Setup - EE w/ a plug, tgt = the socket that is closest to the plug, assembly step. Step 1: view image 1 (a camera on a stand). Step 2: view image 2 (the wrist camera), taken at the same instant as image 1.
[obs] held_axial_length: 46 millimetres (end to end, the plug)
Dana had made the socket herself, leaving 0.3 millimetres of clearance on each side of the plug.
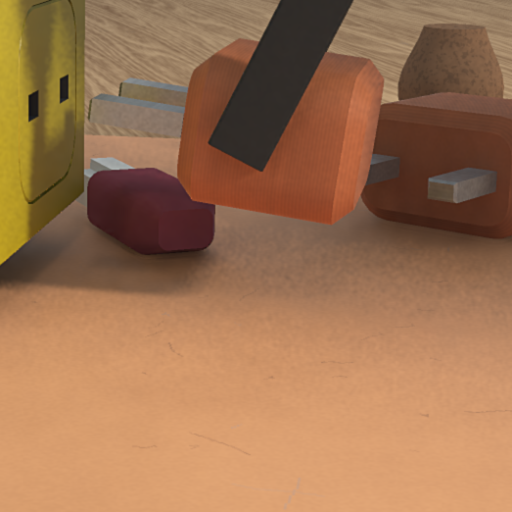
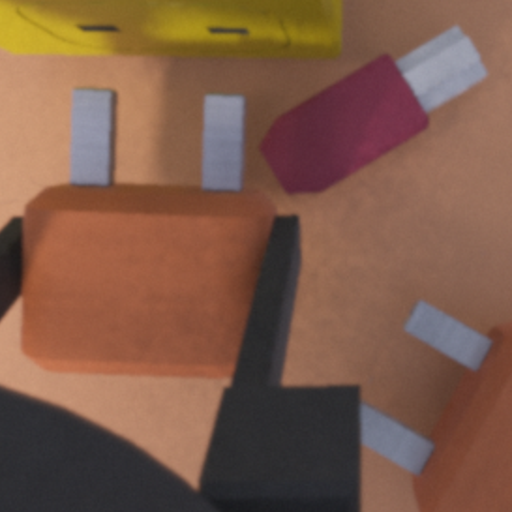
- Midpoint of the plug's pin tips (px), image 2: (161, 90)
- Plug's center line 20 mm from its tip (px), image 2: (157, 208)
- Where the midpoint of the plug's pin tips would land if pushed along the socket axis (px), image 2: (163, 29)
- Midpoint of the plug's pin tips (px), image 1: (108, 98)
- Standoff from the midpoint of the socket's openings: 10.5 mm
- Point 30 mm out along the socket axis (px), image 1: (218, 104)
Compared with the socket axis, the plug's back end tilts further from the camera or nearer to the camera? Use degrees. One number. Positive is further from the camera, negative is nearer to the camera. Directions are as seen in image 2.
7
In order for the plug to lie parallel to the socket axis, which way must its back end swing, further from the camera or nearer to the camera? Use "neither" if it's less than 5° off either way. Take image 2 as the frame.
Nearer
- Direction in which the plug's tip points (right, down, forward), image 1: [-0.97, -0.18, 0.18]
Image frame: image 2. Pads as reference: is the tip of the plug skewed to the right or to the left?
Right
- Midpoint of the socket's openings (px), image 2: (163, 29)
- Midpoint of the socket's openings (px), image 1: (49, 97)
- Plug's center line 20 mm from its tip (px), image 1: (220, 117)
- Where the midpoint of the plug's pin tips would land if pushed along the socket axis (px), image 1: (49, 95)
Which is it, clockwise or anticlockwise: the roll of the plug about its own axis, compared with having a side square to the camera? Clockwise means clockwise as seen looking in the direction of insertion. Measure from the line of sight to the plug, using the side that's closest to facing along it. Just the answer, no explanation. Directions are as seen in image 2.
Anticlockwise
